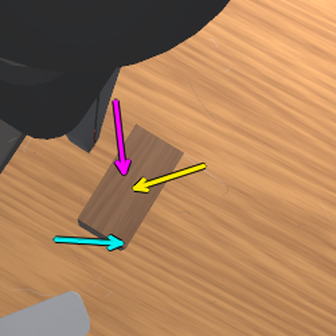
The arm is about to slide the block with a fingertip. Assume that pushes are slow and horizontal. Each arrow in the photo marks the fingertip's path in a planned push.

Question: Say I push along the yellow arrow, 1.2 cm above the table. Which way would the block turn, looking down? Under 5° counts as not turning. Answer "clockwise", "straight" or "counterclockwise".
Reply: counterclockwise
